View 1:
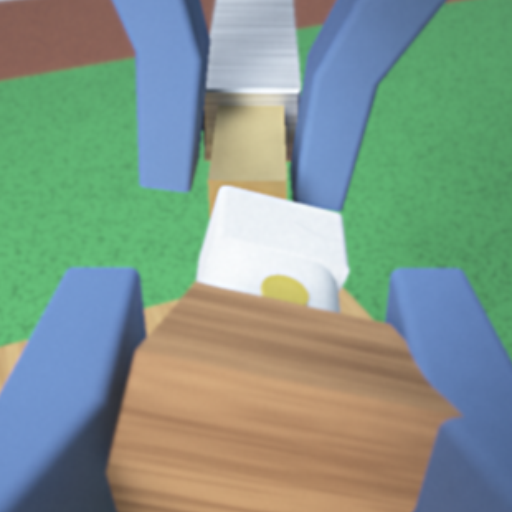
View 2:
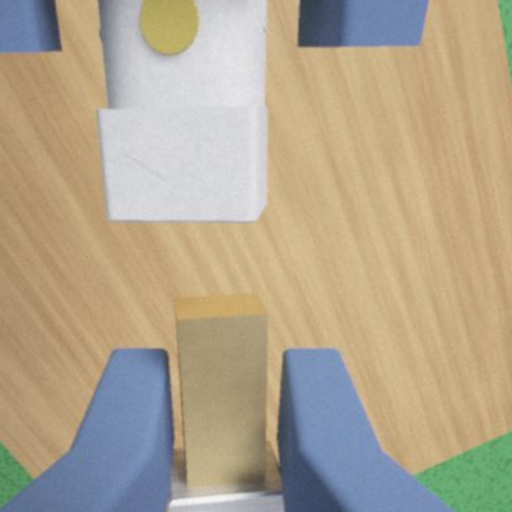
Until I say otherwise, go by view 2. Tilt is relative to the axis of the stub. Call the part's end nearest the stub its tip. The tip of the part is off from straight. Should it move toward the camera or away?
away
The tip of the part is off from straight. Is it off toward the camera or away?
toward
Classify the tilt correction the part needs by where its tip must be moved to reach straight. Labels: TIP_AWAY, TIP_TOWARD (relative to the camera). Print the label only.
TIP_AWAY
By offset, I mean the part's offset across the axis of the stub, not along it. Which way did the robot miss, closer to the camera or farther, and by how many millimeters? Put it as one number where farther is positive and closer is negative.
-2.9 mm
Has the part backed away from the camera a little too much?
No
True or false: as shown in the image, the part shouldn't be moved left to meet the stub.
True
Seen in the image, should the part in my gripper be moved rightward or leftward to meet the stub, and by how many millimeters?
Rightward, 3.4 mm
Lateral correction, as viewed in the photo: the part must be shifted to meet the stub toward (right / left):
Right
